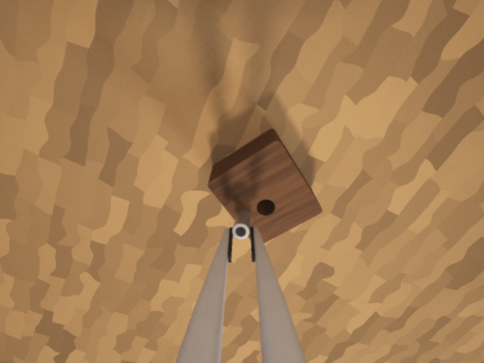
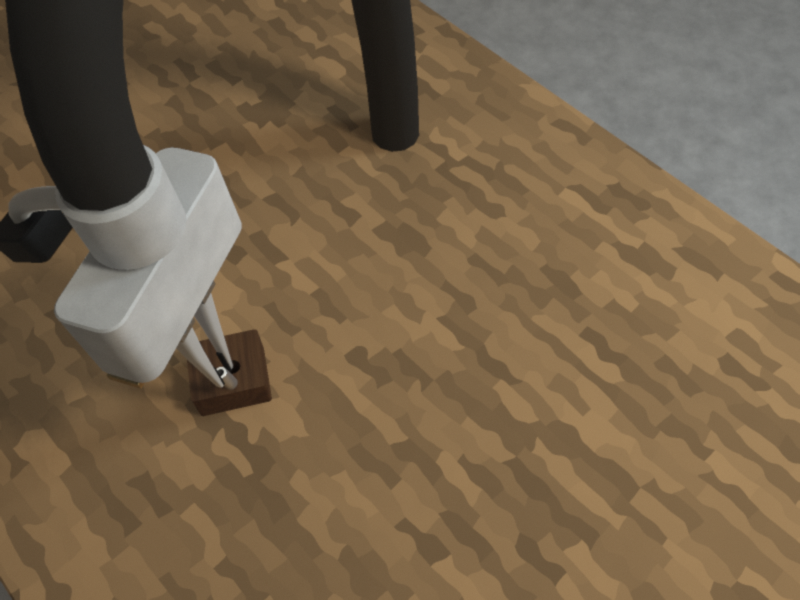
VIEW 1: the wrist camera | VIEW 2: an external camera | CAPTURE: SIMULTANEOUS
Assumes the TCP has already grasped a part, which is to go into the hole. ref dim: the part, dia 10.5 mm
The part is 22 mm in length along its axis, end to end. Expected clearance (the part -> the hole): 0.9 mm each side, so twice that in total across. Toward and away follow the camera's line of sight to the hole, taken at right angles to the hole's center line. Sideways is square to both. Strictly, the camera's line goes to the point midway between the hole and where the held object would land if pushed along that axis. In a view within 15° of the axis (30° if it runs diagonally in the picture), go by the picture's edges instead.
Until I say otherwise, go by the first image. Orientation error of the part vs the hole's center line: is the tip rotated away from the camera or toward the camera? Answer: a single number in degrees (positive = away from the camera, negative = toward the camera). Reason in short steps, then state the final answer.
Tip at [244, 217]
20 mm back along its center line: [241, 230]
If it were straight, that would be at [244, 235]
The difference has a component of 4.8 px toward the camera
At about 1.4 px/mm, that's 4.8 / 1.4 = 3.4 mm
Its rear end leans asin(3.4 / 20) = 10° that way, so its tip points away from the camera
=> 10
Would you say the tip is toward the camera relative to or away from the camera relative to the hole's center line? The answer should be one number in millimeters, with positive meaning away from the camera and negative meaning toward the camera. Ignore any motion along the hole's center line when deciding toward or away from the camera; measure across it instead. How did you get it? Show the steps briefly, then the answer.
The first image: tip at [244, 217], hole at [265, 207]
The second image: tip at [231, 383], hole at [232, 366]
Let g be the gap along the axis, d the offset away from the first image's camera, and s the offset to the right in the first image
s ≈ -14.7 mm
In the first image it looks 4.1 mm out along the axis: 0.51 g + 0.86 d + 0.07 s = 4.1
In the second image it looks -11.6 mm out along the axis: 0.49 g - 0.6 d + 0.64 s = -11.6
Solving: g = 1.6 mm, d = 5.0 mm
=> 5.0
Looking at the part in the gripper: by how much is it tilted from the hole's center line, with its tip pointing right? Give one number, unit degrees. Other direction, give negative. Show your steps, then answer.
Tip at [244, 217]
20 mm back along its center line: [241, 230]
If it were straight, that would be at [244, 235]
The difference has a component of 3.0 px left
At about 1.68 px/mm, that's 3.0 / 1.68 = 1.8 mm
Its rear end leans asin(1.8 / 20) = 5° that way, so its tip points right
=> 5
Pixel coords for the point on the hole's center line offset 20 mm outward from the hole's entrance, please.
[268, 224]
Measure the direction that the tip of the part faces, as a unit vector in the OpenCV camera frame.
[0.10, -0.26, 0.96]
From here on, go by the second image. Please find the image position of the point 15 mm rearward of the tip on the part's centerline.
[223, 376]
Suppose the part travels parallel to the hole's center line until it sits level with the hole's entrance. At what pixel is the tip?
[231, 384]
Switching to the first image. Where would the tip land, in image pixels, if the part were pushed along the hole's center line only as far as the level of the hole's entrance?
[244, 215]
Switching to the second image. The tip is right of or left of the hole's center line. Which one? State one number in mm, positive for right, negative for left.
-6.5
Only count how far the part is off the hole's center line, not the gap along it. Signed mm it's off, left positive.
6.5 mm
